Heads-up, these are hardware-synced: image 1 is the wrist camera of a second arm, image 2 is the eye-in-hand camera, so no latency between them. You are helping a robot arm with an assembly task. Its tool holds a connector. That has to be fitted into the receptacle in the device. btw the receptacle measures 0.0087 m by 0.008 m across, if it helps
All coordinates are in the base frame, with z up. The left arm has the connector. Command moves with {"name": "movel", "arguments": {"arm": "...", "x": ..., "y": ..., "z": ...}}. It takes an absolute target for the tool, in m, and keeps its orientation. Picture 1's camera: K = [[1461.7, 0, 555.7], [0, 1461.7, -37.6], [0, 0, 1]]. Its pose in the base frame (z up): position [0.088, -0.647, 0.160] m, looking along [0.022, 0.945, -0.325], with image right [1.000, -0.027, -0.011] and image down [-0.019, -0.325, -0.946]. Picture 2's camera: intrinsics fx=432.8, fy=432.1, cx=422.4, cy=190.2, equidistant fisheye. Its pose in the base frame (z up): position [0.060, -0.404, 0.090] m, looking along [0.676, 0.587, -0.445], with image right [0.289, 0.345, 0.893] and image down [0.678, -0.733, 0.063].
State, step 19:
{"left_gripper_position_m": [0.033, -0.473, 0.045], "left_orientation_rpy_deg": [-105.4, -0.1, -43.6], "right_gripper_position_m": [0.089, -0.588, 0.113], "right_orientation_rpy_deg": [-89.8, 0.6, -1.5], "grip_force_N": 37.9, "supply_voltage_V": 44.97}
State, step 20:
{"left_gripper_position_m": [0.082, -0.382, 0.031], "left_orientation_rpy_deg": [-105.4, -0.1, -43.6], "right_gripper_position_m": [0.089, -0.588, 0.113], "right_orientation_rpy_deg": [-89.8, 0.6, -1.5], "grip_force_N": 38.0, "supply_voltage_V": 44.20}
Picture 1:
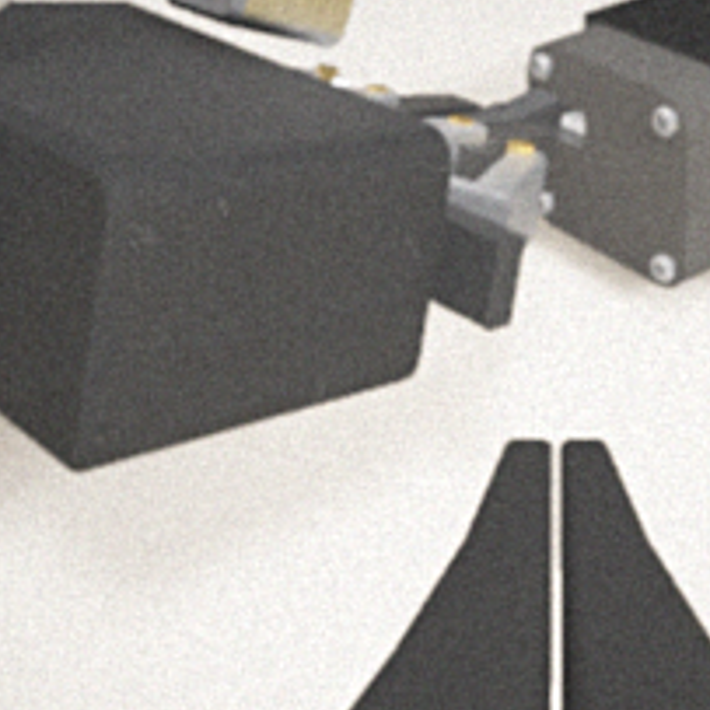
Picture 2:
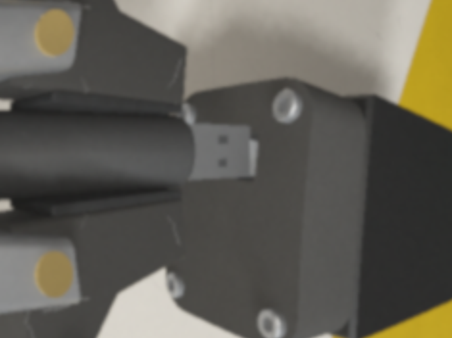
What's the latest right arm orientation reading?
[-89.8, 0.6, -1.5]
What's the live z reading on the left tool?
0.031 m
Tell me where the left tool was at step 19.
[0.033, -0.473, 0.045]
